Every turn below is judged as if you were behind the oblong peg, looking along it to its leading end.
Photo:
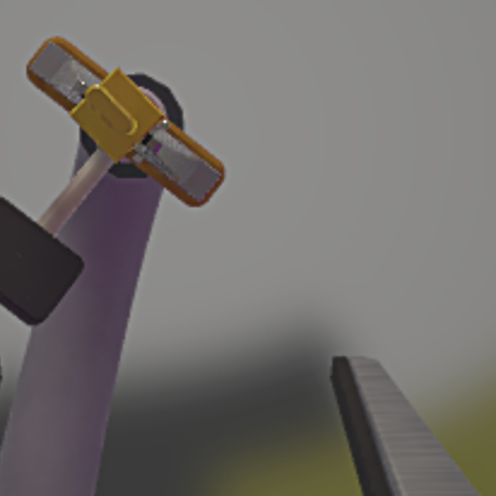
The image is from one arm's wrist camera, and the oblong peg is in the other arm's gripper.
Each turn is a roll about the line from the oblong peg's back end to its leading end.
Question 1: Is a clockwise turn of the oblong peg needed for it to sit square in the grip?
Yes

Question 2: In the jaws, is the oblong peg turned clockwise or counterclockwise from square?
Counterclockwise

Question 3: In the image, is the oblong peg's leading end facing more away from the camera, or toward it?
Toward
